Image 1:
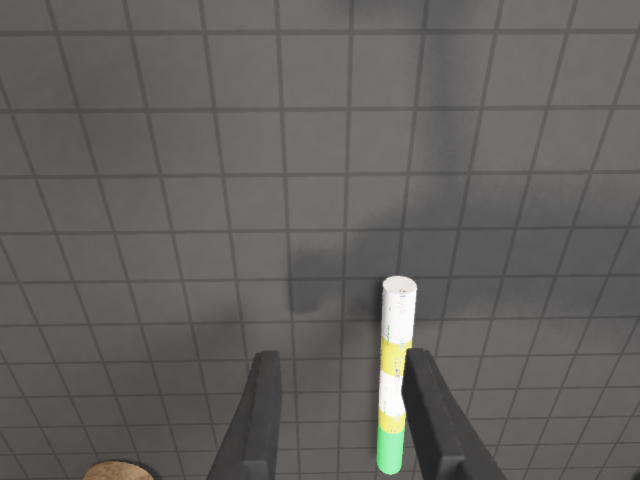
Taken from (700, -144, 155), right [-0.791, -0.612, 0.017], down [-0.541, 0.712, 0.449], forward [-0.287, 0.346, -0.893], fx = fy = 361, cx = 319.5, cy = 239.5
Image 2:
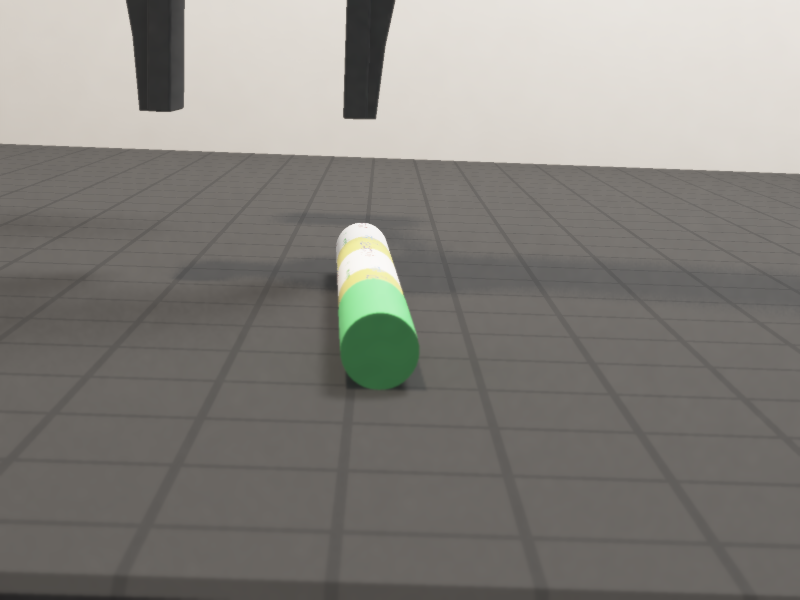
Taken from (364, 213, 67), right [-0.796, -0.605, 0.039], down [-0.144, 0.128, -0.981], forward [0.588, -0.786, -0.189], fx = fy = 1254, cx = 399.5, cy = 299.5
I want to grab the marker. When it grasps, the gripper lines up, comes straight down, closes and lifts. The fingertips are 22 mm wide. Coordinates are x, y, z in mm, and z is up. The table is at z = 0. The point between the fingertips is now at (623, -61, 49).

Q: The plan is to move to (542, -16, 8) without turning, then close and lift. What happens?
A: It's held firmly, and lifts cleanly.
